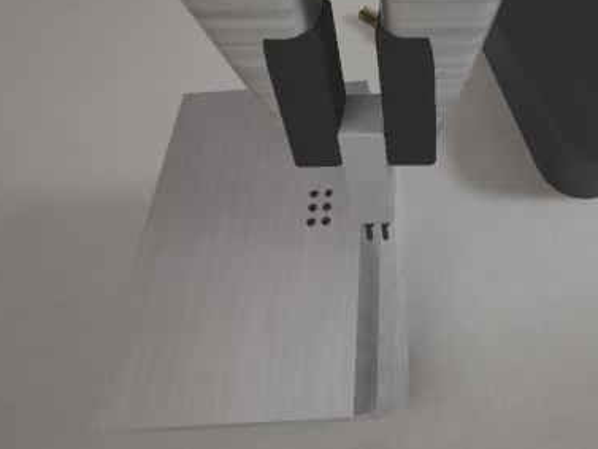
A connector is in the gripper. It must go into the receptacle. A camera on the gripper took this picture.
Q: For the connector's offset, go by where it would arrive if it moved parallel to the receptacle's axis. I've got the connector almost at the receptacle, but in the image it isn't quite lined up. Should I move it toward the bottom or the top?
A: top
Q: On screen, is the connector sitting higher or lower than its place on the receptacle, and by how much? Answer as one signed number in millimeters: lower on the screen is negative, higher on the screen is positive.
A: -5 mm
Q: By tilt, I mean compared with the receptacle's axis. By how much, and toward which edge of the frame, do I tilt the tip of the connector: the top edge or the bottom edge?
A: 18.8° toward the top edge
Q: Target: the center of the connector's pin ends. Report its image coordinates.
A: (379, 224)
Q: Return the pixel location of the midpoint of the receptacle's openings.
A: (319, 206)
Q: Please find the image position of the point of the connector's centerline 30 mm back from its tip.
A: (366, 126)
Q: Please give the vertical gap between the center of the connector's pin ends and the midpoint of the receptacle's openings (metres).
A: 0.003 m
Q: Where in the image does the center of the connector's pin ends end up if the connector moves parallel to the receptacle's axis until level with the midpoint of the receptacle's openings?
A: (381, 227)
